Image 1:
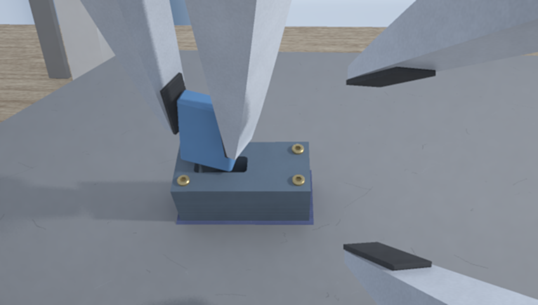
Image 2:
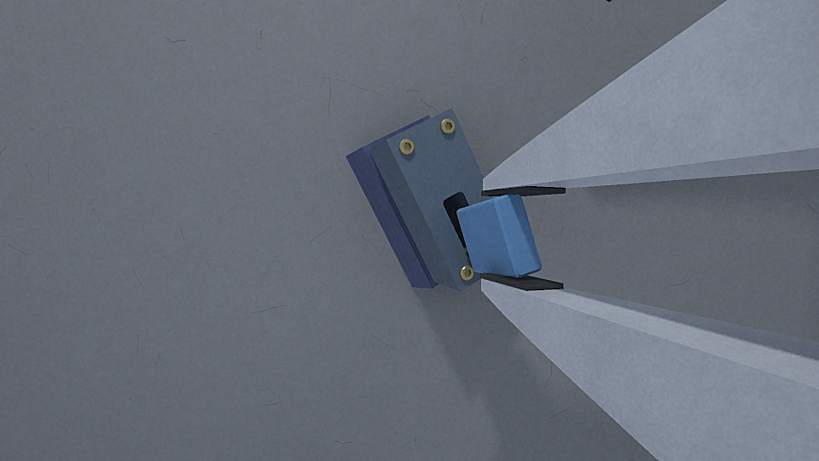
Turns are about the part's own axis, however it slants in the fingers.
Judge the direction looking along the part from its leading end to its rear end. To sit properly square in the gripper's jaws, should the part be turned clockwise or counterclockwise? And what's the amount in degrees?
Counterclockwise, 17 degrees
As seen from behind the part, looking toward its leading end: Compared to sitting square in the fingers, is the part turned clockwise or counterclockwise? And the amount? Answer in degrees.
Counterclockwise, 17 degrees
